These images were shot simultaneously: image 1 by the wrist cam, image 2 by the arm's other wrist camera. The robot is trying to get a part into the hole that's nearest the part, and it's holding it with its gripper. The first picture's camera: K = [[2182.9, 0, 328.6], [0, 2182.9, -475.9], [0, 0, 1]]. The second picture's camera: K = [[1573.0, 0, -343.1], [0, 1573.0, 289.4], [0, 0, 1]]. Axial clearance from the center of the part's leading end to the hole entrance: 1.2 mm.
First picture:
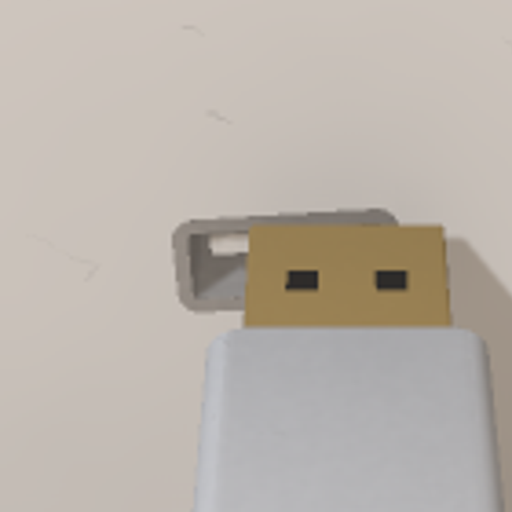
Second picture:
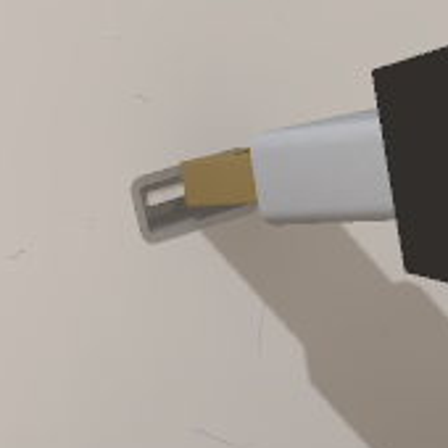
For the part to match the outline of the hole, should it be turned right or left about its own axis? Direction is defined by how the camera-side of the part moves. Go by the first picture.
Left

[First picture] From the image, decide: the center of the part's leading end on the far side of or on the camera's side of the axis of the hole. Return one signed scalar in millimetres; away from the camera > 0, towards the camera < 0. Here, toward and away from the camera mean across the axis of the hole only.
-1.4

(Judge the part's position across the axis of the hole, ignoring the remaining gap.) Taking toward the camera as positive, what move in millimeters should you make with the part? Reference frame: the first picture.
-1.4 mm
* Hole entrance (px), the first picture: (287, 260)
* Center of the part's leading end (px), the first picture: (347, 253)
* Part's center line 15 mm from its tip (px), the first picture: (348, 421)
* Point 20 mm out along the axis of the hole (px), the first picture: (279, 485)
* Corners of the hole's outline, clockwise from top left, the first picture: (186, 233), (383, 221), (388, 287), (193, 299)
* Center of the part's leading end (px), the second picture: (232, 174)
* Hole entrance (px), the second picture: (195, 195)
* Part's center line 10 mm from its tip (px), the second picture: (305, 167)
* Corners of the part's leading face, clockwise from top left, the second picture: (178, 162), (278, 140), (285, 185), (185, 208)
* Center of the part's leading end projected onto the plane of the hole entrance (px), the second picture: (224, 174)
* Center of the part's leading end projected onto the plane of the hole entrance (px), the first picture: (346, 241)
